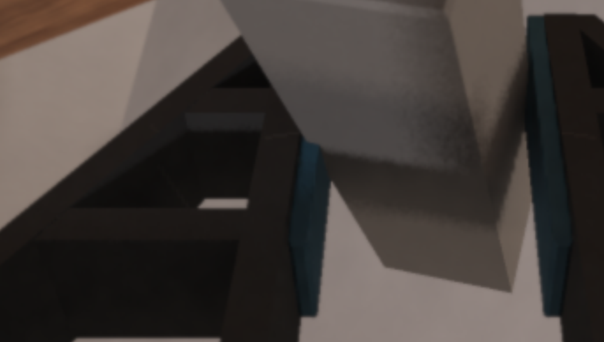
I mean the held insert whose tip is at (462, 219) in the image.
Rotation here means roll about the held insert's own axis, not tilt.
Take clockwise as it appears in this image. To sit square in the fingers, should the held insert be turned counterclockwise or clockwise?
Counterclockwise
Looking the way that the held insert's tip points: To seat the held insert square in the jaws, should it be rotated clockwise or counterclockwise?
Counterclockwise
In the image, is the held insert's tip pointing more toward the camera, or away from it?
Away
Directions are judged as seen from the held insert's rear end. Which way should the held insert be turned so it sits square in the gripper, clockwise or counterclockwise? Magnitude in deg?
Counterclockwise, 14°
